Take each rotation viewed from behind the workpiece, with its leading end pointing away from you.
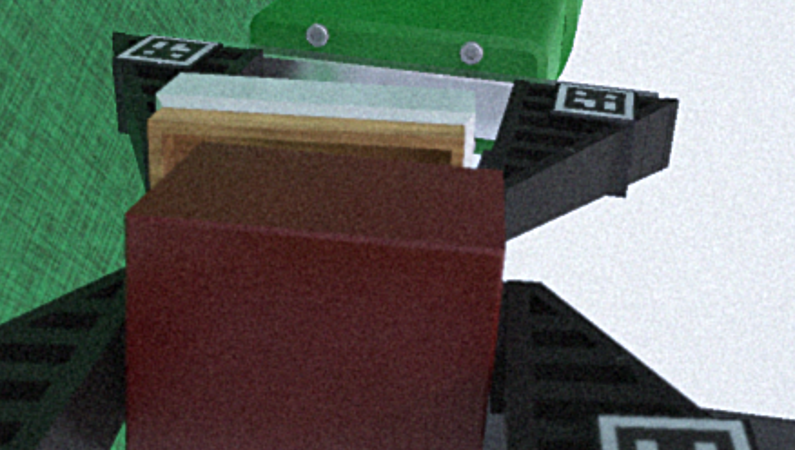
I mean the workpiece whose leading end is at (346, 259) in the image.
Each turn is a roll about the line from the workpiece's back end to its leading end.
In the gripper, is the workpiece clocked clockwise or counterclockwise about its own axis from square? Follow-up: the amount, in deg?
4 degrees clockwise
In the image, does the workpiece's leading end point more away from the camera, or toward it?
Away
